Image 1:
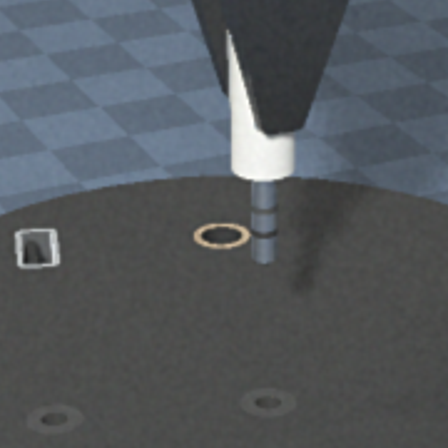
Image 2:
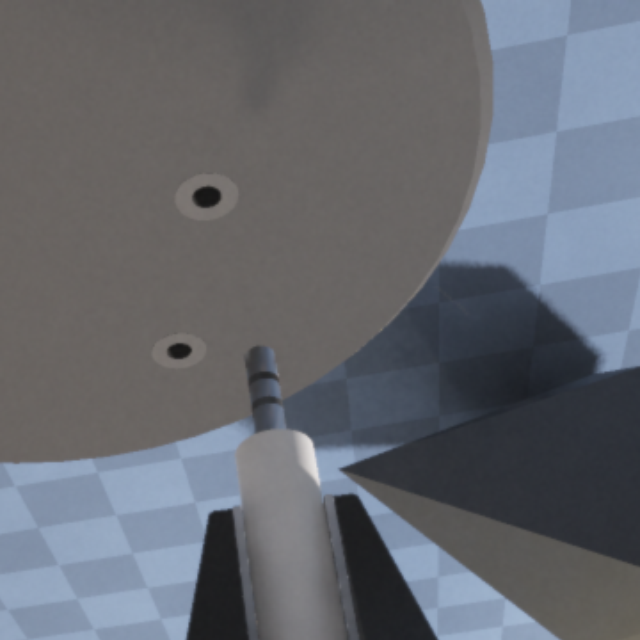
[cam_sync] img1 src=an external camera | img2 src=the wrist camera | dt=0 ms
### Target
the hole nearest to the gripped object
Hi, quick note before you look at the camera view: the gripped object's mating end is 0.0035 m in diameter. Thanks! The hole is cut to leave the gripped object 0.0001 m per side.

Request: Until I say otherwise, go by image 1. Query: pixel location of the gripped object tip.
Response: (264, 261)
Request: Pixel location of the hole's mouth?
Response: (268, 402)
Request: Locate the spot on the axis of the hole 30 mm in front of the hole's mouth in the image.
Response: (266, 213)
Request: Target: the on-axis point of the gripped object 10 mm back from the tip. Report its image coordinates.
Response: (263, 194)
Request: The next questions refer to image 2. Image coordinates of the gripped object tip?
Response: (258, 352)
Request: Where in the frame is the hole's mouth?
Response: (206, 196)
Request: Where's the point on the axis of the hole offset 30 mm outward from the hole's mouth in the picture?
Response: (231, 383)
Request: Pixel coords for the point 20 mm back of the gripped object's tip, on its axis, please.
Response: (281, 498)
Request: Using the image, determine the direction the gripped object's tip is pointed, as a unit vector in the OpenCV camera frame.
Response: [-0.08, -0.81, 0.58]
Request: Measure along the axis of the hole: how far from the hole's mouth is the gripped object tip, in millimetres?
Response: 25 mm
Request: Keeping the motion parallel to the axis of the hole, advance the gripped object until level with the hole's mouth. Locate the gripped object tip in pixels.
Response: (235, 202)
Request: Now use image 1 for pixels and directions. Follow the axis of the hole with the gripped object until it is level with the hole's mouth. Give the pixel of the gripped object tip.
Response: (266, 416)
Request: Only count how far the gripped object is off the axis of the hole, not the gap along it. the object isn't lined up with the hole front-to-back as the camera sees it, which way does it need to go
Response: back, away from the camera
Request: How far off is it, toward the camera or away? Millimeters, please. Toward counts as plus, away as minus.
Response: +4 mm
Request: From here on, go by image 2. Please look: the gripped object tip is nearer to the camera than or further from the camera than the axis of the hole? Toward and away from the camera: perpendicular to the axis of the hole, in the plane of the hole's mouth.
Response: further
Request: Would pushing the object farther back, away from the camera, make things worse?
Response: Yes
